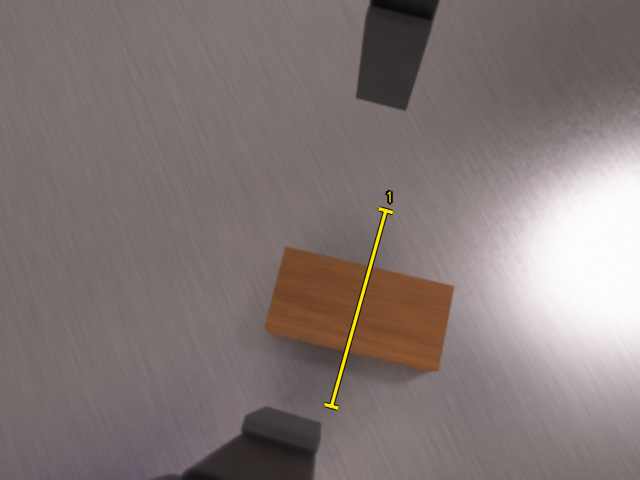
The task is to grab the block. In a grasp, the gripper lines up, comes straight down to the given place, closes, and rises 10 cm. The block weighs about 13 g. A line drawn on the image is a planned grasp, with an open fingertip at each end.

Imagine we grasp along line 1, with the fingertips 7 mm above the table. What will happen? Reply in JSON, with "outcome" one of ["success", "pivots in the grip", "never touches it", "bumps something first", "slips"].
{"outcome": "success"}

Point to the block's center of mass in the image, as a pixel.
(358, 310)
